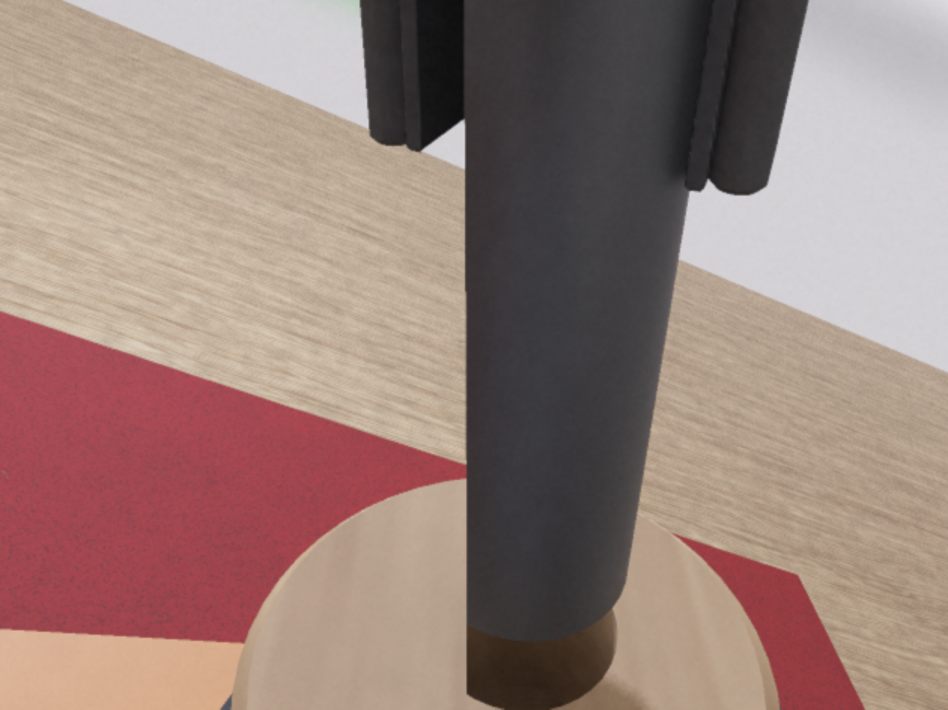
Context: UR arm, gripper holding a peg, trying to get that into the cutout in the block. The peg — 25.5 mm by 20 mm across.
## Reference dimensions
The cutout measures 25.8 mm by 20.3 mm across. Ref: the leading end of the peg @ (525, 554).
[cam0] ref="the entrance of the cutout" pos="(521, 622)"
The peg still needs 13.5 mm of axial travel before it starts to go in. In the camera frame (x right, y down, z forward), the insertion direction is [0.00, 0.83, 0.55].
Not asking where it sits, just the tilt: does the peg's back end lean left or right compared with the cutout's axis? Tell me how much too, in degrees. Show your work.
Tip at (525, 554)
50 mm back along its center line: (546, 173)
If it were straight, that would be at (545, 173)
The difference has a component of 0.6 px right
At about 11.09 px/mm, that's 0.6 / 11.09 = 0.1 mm
Its back end leans asin(0.1 / 50) = 0° that way
Answer: 0 degrees
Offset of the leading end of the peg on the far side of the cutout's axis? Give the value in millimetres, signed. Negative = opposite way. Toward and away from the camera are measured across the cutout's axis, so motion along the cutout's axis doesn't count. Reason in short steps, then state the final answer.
Tip at (525, 554), cutout at (521, 622)
Gap along the axis ≈ 13.5 mm
Pushed straight in, it lands at (521, 622)
Its miss has a component of 0.1 px closer to the camera
Scale that way ≈ 6.22 px/mm
Offset = 0.1 / 6.22 = 0.0 mm
Answer: 0.0
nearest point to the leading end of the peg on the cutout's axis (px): (525, 554)
